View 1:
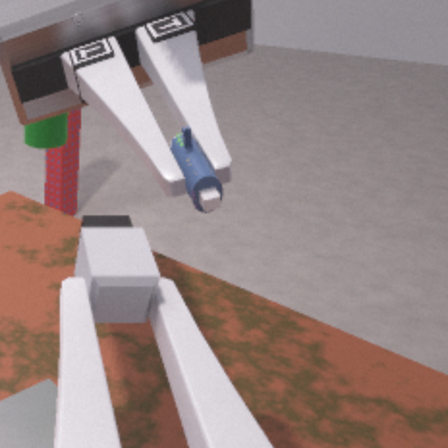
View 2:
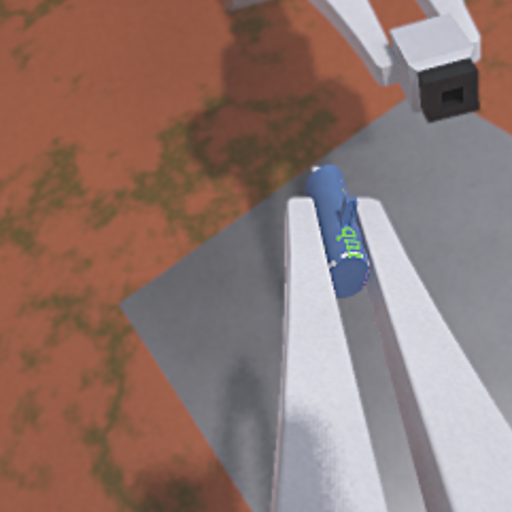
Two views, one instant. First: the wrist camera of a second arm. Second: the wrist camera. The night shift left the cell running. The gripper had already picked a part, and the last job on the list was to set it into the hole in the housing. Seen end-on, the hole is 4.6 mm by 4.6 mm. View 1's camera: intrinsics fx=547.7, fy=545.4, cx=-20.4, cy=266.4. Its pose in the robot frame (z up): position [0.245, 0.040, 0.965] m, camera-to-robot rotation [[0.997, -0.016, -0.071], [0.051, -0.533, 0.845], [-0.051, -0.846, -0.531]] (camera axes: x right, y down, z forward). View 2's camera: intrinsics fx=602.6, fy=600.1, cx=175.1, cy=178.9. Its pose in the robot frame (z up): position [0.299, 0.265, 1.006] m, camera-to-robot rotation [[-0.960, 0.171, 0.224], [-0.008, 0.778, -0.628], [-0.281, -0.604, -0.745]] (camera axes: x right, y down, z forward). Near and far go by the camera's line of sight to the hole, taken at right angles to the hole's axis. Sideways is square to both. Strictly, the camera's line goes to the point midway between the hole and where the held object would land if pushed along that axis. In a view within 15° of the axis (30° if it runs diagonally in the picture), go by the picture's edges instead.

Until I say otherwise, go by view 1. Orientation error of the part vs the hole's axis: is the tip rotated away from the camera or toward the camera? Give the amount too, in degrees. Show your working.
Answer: Tip at [212, 204]
30 mm back along its center line: [182, 149]
If it were straight, that would be at [182, 149]
The difference has a component of 0.0 px away from the camera
At about 2.61 px/mm, that's 0.0 / 2.61 = 0.0 mm
Its back end leans asin(0.0 / 30) = 0° that way
=> 0°

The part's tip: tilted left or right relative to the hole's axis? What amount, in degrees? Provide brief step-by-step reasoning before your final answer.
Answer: Tip at [212, 204]
30 mm back along its center line: [182, 149]
If it were straight, that would be at [182, 149]
The difference has a component of 0.0 px left
At about 3.43 px/mm, that's 0.0 / 3.43 = 0.0 mm
Its back end leans asin(0.0 / 30) = 0° that way
=> 0°

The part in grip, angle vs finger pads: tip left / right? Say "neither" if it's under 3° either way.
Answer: neither

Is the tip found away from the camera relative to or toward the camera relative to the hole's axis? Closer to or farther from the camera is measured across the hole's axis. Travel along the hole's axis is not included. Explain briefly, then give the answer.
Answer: View 1: tip at [212, 204], hole at [102, 233]
View 2: tip at [320, 174], hole at [452, 97]
Let g be the gap along the axis, d the offset away from view 1's camera, and s the offset to the right in view 1
s ≈ 28.3 mm
In view 1 it looks -0.1 mm out along the axis: 0.64 g - 0.76 d + 0.12 s = -0.1
In view 2 it looks 1.2 mm out along the axis: 0.64 g + 0.51 d - 0.57 s = 1.2
Solving: g = 14.0 mm, d = 16.4 mm
=> away

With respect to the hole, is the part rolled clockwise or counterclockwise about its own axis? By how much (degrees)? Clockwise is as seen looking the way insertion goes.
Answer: Unclear from this view: probably between 43° clockwise and 15° clockwise. A closer look or another angle would help.

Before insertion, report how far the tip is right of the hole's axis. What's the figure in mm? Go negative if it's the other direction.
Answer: 28.3

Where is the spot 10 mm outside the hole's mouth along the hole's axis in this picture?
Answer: [96, 210]

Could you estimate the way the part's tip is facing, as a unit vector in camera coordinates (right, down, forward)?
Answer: [0.00, 0.66, -0.75]

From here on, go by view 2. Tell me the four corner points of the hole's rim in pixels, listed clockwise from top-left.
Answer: [441, 92], [462, 86], [463, 102], [442, 108]

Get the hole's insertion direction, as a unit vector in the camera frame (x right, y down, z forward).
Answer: [0.01, -0.66, 0.75]

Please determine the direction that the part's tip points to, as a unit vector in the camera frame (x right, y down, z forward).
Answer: [0.01, -0.66, 0.75]

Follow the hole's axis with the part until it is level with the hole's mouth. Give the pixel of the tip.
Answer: [311, 136]

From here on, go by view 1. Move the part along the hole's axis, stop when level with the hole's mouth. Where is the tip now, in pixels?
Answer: [229, 235]
